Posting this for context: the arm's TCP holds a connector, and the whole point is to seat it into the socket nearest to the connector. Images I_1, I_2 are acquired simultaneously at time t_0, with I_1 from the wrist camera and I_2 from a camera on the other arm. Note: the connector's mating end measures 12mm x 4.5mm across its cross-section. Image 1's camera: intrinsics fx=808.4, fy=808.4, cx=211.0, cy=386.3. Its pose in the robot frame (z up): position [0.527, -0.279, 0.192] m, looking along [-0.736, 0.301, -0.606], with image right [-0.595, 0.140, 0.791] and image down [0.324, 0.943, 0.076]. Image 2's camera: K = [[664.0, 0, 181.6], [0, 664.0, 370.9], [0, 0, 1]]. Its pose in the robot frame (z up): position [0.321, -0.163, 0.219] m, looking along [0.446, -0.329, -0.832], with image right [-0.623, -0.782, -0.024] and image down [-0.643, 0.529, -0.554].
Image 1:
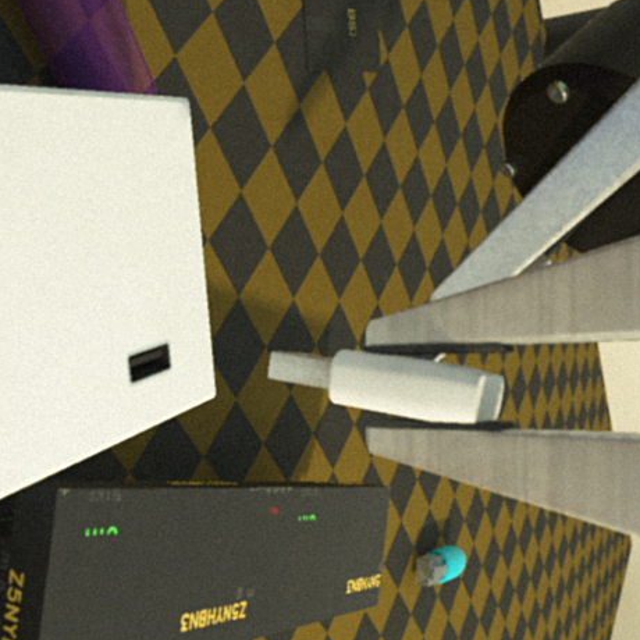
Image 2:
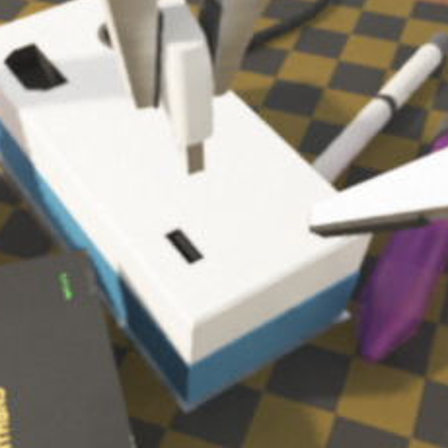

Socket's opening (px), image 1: (150, 362)
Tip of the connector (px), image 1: (285, 365)
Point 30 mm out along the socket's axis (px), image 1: (292, 370)
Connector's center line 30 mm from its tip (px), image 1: (466, 394)
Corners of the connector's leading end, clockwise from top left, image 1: (270, 350), (303, 353), (299, 378), (267, 378)
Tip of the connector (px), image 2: (188, 156)
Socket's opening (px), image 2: (184, 246)
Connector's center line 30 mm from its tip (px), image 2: (178, 38)
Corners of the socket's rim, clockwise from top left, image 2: (163, 235), (179, 227), (205, 257), (189, 266)
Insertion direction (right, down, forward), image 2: [-0.02, 0.50, 0.87]
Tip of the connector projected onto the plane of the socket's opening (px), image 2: (185, 242)
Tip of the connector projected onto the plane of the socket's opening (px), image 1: (146, 358)
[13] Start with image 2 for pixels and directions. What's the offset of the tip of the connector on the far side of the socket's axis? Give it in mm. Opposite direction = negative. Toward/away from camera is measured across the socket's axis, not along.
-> 1
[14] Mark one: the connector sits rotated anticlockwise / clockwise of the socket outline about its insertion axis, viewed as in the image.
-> clockwise
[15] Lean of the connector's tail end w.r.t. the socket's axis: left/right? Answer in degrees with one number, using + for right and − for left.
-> -5
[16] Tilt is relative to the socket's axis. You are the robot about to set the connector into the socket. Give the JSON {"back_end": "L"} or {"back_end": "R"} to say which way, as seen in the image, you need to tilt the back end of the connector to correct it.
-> {"back_end": "R"}
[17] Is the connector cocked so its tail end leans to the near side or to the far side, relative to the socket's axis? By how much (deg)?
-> Near side, 3°
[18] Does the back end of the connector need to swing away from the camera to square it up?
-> Yes
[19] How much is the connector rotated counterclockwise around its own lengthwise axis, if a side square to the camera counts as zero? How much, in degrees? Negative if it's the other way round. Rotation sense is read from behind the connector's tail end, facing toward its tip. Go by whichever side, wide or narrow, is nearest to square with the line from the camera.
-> 16
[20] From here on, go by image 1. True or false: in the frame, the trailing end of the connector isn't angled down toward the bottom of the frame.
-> False
